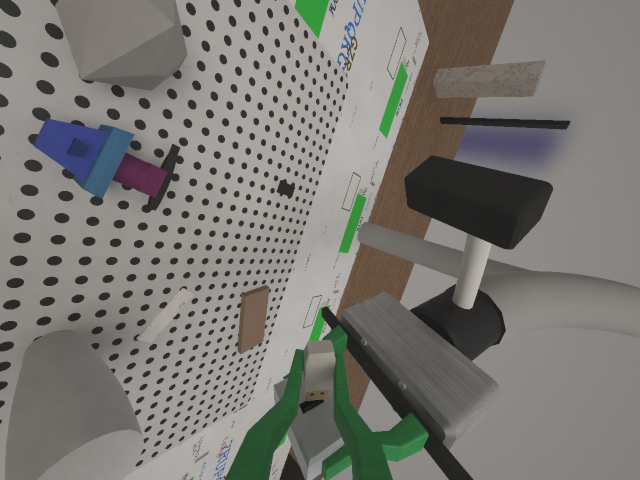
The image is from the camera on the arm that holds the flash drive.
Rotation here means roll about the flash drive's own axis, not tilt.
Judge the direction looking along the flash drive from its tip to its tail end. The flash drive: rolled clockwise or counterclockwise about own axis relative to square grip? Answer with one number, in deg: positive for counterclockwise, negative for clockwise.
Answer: -11
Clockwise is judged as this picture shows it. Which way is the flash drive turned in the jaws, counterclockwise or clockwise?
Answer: Counterclockwise
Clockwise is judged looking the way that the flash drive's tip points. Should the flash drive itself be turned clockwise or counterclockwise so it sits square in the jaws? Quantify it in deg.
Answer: Clockwise, 11 deg
